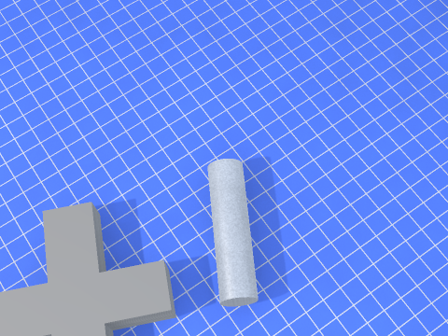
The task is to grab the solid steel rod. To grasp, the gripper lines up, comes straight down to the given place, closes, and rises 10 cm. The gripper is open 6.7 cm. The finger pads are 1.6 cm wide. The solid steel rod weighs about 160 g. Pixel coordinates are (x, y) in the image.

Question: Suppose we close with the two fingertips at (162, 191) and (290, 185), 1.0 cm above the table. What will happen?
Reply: It's held firmly, and lifts cleanly.
